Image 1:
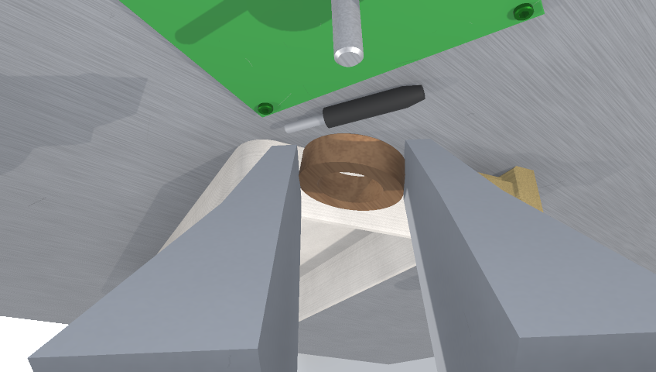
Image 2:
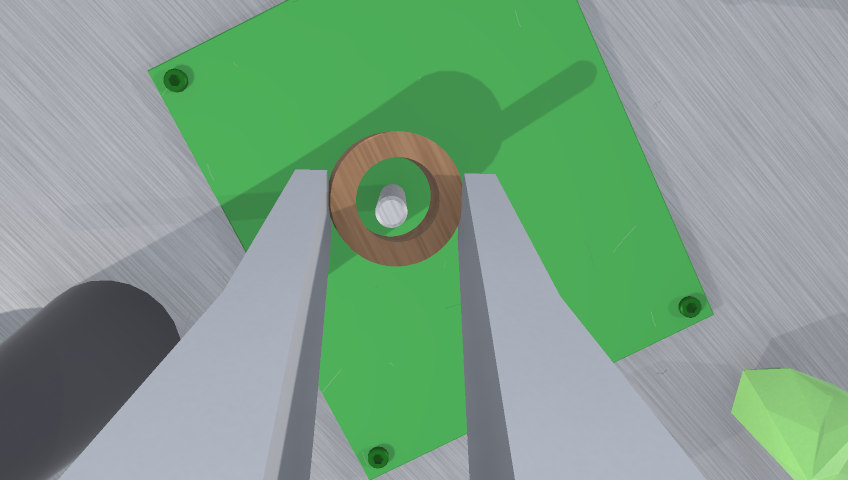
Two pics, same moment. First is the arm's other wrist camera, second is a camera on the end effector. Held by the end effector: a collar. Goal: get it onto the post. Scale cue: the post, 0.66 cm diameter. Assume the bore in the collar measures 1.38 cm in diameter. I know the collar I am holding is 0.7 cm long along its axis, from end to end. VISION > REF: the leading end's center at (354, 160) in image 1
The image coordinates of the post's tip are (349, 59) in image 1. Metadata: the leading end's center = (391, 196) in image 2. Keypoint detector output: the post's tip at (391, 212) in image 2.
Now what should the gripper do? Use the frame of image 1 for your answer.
Tilt the collar's rear end 10 deg to the right, pivoting on its leading end. Move the collar 5.1 mm nearer to the camera. Then guide it straight on.
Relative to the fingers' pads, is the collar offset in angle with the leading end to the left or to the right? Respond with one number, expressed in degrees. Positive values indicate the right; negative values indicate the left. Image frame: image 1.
10
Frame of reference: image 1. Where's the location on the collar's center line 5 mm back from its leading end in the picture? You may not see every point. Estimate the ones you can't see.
(351, 181)
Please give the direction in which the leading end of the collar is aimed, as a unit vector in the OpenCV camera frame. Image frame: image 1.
[0.15, -0.89, 0.44]
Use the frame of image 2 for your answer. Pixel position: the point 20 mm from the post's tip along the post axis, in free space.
(390, 224)
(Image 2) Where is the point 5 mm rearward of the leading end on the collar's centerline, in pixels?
(396, 199)
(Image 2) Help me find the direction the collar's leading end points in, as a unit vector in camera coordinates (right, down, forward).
[-0.22, -0.14, 0.97]
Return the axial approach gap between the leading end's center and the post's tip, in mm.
22.9
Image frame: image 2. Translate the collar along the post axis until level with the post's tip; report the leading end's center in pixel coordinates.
(392, 187)
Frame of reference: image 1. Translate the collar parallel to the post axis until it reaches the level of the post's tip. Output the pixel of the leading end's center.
(348, 74)
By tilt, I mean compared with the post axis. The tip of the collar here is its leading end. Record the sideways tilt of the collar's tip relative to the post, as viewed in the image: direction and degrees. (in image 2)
Left, 10°
